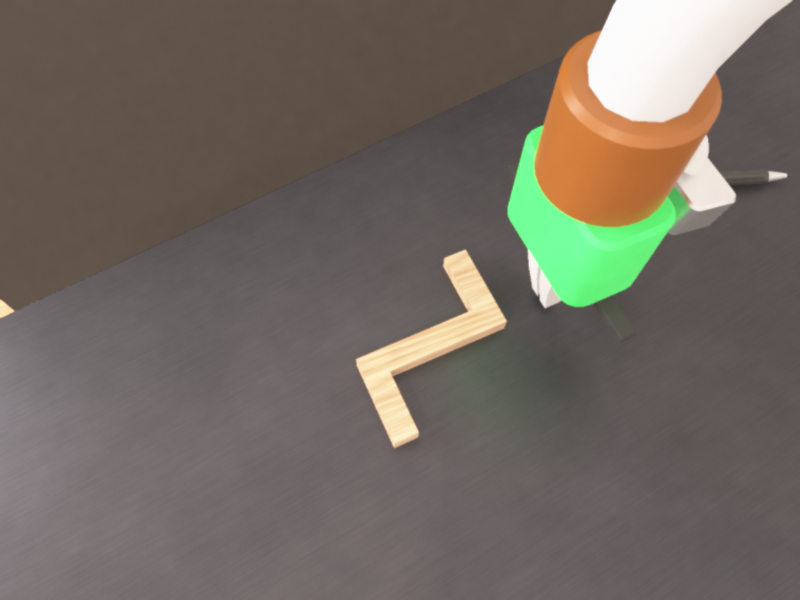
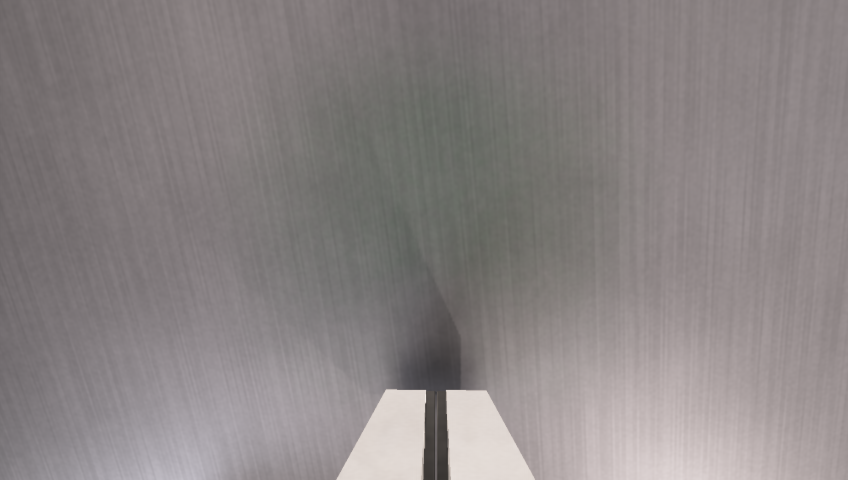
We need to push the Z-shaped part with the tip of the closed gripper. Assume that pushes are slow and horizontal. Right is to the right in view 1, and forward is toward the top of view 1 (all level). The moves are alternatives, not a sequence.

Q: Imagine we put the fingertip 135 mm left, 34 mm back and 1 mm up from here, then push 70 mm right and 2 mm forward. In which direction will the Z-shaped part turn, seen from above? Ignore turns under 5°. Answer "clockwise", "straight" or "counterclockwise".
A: counterclockwise

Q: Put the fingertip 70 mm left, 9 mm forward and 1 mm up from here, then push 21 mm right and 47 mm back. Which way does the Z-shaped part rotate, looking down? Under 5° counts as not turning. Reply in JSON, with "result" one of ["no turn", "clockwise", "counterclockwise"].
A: {"result": "clockwise"}

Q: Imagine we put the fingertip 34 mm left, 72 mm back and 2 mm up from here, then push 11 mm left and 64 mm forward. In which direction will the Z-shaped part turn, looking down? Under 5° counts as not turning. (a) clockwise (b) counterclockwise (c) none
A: b

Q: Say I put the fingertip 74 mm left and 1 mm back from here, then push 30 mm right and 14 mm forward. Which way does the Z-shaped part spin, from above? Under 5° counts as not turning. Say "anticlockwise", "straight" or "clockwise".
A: clockwise

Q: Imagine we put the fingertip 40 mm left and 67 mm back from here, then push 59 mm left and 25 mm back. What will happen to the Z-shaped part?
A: It slides, and turns clockwise by about 15° (seen from above).

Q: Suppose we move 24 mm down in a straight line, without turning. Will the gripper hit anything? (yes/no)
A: yes
